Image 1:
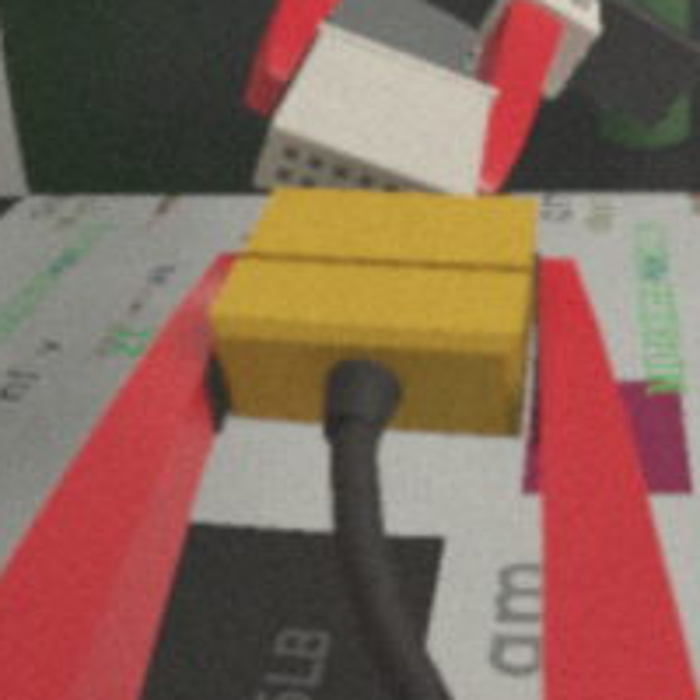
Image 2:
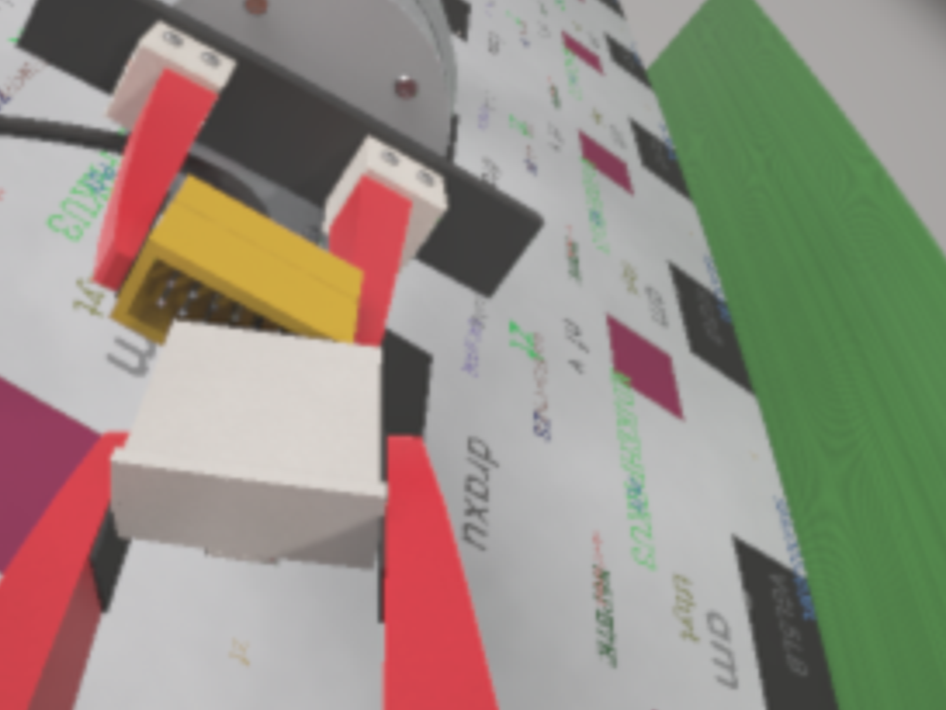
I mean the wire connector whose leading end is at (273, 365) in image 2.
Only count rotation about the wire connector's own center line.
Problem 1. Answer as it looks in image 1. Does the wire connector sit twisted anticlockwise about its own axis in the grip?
yes

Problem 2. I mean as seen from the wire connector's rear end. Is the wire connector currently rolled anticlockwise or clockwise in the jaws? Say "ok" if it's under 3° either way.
clockwise
